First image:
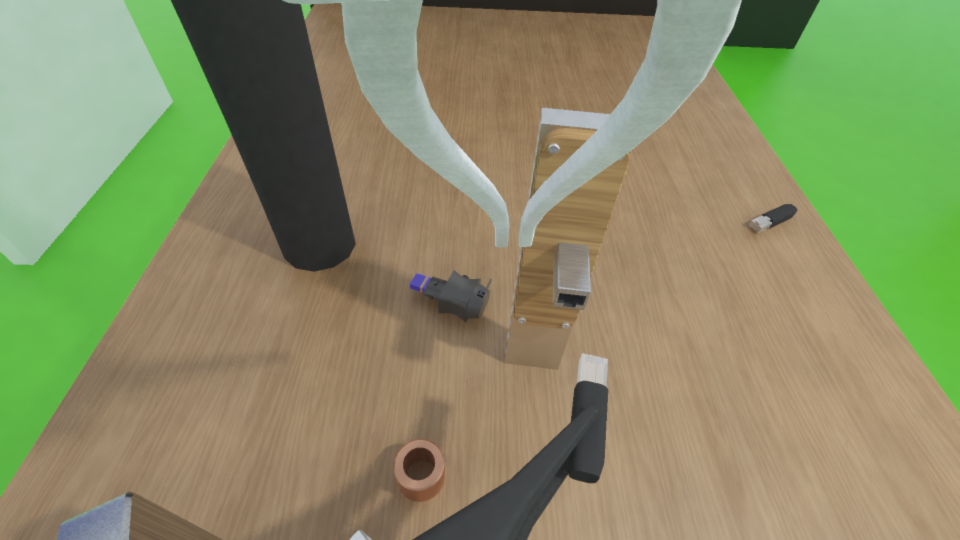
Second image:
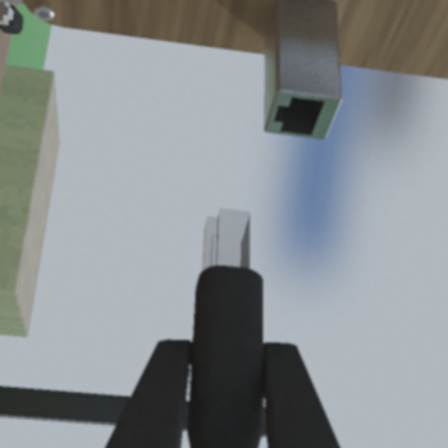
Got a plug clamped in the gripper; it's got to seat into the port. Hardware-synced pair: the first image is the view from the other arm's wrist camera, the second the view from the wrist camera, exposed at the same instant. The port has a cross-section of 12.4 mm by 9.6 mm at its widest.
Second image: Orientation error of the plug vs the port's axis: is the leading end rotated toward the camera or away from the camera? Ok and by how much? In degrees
6° away

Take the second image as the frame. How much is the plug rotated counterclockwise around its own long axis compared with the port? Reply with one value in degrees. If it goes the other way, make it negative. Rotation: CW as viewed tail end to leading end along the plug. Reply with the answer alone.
-1

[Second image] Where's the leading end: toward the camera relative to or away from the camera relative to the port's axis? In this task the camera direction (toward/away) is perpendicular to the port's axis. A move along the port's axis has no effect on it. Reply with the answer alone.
Away

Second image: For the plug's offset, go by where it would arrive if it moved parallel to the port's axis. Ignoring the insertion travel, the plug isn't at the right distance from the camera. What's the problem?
It's too far from the camera.

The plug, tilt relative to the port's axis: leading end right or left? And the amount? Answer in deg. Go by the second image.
1° left
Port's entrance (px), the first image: (571, 299)
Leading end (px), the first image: (593, 359)
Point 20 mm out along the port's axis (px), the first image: (572, 335)
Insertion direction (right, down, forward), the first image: [0.12, -0.74, 0.66]
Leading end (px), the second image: (230, 225)
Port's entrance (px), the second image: (301, 116)
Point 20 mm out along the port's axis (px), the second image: (303, 192)
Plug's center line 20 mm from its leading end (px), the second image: (228, 304)
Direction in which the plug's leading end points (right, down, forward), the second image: [0.01, -0.78, 0.63]
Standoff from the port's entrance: 22.6 mm
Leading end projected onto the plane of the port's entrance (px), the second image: (233, 141)
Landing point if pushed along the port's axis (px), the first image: (591, 319)

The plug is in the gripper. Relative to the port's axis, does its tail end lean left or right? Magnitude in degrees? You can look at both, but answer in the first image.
6° left

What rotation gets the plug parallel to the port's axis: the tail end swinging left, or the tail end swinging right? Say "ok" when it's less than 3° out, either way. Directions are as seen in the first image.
Right
